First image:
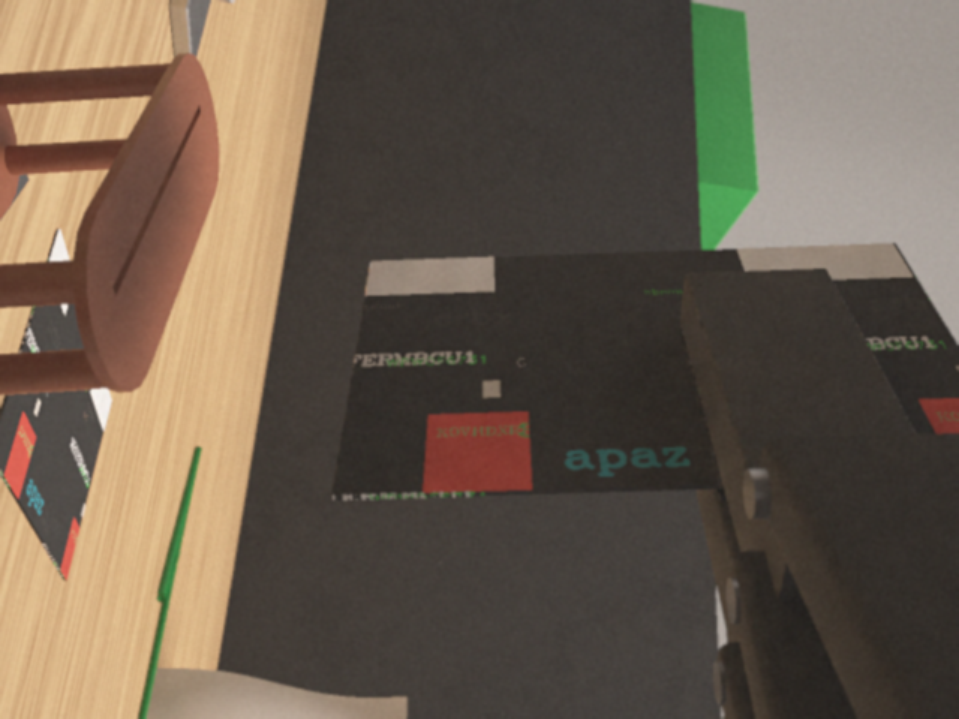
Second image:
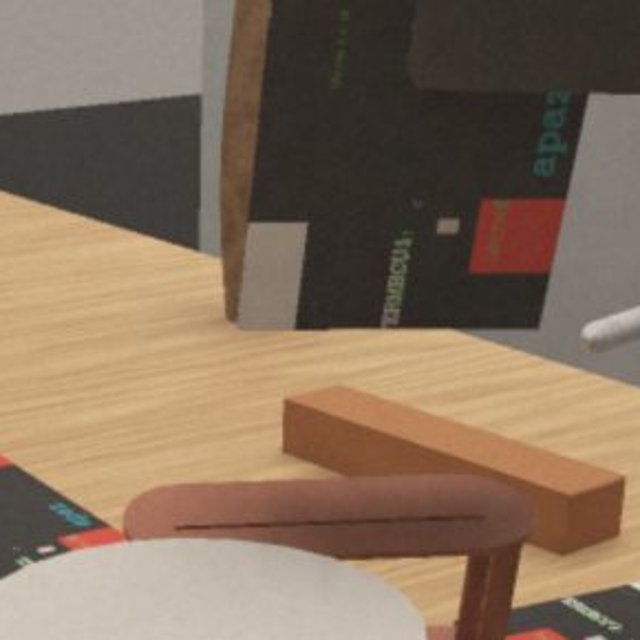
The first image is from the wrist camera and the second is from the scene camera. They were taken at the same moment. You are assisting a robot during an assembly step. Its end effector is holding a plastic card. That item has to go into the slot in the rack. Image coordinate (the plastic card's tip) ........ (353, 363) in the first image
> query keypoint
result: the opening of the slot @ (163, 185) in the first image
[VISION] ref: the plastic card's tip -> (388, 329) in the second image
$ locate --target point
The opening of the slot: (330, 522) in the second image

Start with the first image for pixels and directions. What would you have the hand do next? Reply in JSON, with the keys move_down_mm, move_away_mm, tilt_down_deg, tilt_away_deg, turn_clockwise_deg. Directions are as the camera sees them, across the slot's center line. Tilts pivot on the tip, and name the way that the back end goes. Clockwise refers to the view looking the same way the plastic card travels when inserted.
{"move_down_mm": -26.7, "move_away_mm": -1.6, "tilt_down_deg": -1, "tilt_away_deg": 2, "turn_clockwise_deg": 1}

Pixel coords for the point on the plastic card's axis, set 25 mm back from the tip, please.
(527, 358)

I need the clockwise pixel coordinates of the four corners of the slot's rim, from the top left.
(198, 106), (200, 114), (117, 291), (114, 282)

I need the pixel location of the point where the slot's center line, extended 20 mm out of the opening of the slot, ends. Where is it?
(306, 177)

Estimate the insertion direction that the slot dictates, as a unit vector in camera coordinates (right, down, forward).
[-1.00, 0.06, 0.00]

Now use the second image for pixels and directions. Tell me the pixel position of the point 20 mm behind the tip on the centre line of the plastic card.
(405, 224)

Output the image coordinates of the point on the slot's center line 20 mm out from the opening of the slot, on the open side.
(340, 423)

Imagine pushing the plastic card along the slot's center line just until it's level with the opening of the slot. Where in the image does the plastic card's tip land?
(374, 447)

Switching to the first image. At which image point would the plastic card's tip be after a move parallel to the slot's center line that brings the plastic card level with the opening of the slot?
(184, 373)

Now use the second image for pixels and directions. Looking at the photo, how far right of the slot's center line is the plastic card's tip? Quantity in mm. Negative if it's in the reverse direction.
6
